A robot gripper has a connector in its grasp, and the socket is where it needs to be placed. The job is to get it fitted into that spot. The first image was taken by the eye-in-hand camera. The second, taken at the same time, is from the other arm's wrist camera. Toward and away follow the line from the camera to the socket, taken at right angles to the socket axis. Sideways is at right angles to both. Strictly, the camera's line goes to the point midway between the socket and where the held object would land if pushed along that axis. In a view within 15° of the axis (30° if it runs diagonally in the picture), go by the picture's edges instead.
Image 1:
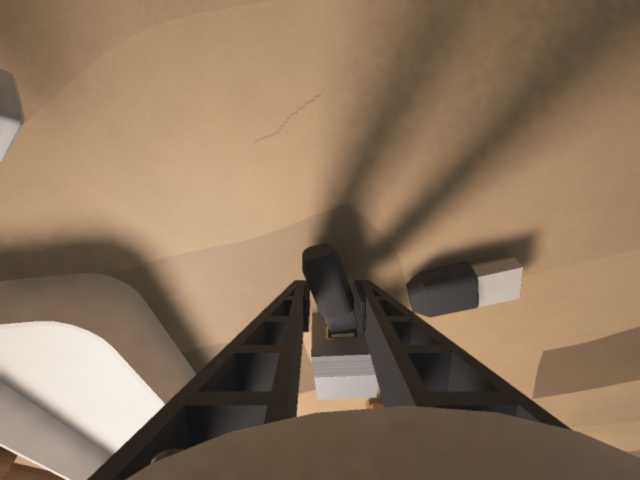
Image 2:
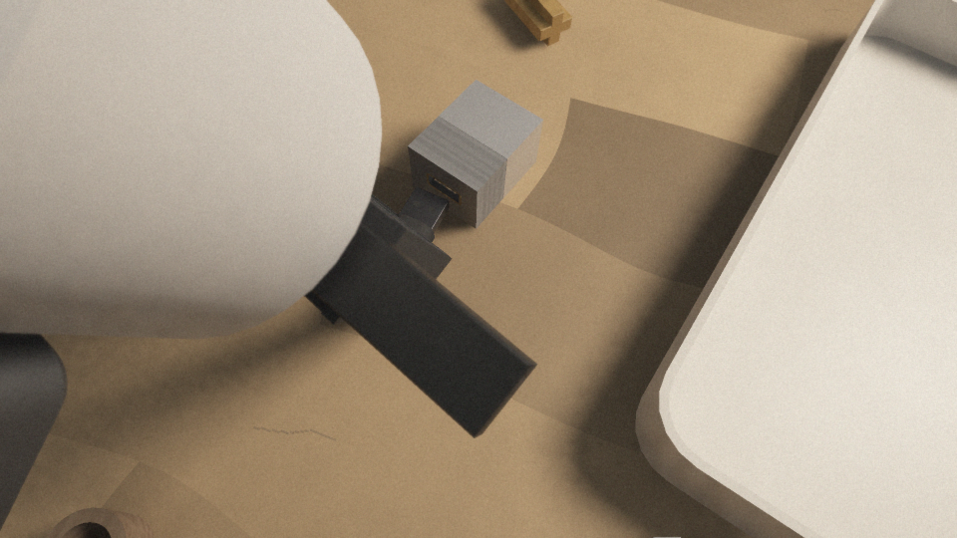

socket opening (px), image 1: (342, 332)
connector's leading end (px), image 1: (344, 326)
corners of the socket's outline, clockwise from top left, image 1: (327, 328), (356, 326), (358, 336), (328, 338)
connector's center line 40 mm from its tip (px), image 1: (318, 254)
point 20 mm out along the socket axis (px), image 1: (341, 300)
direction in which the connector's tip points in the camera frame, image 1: [0.27, 0.77, 0.57]
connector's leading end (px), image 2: (432, 197)
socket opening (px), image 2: (443, 189)
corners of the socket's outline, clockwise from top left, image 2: (428, 174), (459, 194), (459, 203), (429, 183)
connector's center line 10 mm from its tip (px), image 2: (418, 221)
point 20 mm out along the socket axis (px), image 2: (403, 231)
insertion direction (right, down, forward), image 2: [0.60, -0.71, 0.37]
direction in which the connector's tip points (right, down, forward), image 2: [0.43, -0.80, 0.41]
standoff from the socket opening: 0.48 cm
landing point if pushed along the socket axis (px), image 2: (442, 187)
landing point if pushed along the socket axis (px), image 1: (344, 333)
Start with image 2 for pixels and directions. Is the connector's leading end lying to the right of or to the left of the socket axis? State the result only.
left
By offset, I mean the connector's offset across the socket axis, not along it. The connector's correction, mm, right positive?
0.8 mm
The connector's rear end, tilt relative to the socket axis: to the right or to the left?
right
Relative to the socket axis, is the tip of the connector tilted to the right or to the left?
left
